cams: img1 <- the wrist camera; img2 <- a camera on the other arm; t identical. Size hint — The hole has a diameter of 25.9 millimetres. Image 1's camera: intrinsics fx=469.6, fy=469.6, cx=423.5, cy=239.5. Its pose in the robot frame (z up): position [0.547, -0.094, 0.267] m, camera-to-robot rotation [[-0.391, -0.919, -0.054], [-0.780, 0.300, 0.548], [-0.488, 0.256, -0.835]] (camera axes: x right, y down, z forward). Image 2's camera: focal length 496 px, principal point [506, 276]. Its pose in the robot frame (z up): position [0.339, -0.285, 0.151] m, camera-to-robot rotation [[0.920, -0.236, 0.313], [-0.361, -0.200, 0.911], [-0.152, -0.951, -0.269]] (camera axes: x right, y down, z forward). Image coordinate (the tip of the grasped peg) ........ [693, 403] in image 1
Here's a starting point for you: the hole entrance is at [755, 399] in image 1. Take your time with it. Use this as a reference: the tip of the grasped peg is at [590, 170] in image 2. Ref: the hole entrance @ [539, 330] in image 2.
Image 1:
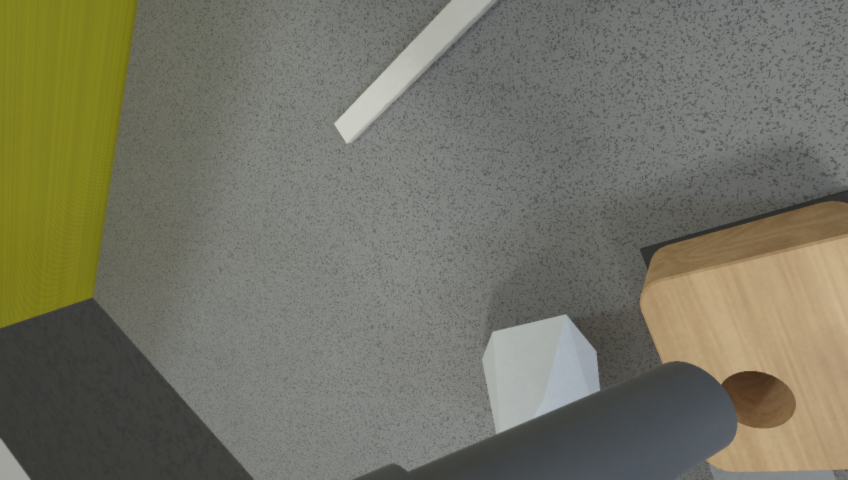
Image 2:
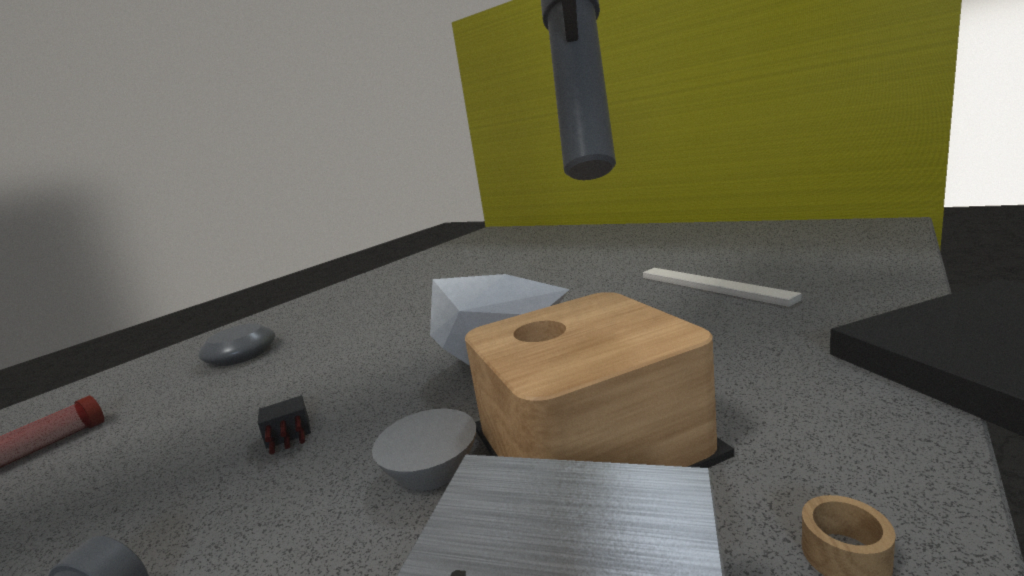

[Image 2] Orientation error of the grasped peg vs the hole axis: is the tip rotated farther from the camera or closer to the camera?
closer
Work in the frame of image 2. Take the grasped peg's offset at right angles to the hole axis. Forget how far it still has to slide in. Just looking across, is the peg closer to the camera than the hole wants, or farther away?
farther away
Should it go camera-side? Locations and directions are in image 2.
Yes.
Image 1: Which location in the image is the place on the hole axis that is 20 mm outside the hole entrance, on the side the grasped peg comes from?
[761, 429]
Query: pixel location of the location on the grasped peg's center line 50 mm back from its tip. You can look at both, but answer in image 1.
[569, 467]
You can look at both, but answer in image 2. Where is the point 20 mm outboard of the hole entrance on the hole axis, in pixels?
[533, 292]
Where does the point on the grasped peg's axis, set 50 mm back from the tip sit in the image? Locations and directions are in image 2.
[579, 82]
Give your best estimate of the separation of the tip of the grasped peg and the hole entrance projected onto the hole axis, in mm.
70.3 mm
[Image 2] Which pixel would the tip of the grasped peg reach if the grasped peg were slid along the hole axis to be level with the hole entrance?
[604, 304]
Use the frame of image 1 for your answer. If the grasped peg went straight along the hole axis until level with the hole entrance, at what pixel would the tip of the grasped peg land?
[695, 310]
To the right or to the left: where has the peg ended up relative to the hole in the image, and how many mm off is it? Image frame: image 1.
To the left, 17.8 mm
